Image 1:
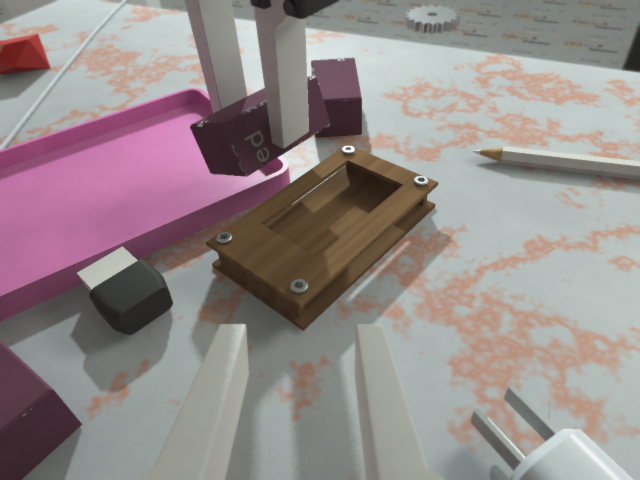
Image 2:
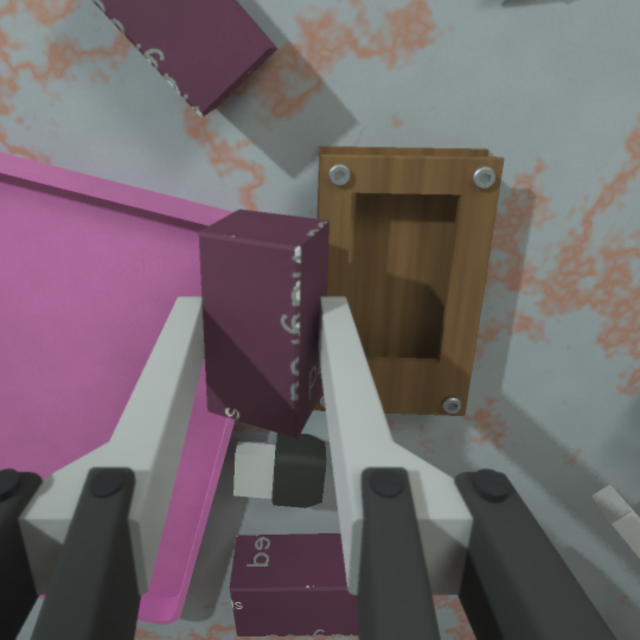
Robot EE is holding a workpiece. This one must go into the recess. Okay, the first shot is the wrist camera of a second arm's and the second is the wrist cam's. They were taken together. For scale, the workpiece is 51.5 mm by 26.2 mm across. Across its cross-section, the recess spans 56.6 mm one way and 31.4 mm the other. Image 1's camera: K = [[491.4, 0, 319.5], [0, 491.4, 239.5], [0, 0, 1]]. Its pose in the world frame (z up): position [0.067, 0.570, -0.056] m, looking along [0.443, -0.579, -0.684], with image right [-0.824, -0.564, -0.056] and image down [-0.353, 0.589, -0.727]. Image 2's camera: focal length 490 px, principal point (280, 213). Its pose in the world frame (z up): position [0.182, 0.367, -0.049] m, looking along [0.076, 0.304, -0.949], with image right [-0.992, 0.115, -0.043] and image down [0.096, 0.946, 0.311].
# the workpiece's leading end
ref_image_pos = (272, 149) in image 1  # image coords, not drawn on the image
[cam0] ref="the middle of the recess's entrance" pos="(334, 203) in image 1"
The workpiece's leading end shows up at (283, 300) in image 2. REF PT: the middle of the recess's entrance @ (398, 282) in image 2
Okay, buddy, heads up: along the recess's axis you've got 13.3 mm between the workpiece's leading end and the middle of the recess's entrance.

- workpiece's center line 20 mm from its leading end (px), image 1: (256, 105)
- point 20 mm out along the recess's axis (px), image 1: (332, 163)
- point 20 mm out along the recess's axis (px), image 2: (411, 315)
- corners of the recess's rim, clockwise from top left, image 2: (351, 192), (460, 194), (439, 362), (342, 359)
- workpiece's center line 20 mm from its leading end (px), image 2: (252, 333)
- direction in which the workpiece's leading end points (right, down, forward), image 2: [0.39, -0.27, 0.88]
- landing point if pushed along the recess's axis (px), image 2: (285, 279)
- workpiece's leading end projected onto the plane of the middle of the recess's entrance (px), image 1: (275, 174)

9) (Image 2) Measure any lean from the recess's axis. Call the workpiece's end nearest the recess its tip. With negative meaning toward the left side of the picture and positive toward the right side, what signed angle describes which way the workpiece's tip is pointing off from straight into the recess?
+20°

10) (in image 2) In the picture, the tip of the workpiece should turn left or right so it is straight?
left

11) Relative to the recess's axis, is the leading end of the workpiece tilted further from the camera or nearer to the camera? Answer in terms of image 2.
further

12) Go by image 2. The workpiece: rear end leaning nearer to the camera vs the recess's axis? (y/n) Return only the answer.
yes

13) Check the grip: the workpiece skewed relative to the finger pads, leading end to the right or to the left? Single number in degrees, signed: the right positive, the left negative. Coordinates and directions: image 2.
+23

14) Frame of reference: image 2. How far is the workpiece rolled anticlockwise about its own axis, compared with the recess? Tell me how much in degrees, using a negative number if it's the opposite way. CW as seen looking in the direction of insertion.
+1

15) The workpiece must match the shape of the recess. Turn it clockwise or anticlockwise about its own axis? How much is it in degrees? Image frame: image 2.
clockwise, 1 deg

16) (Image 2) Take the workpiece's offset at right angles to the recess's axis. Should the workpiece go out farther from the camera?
Yes

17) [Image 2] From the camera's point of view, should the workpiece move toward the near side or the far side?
Toward the far side.

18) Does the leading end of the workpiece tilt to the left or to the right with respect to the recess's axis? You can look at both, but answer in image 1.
right
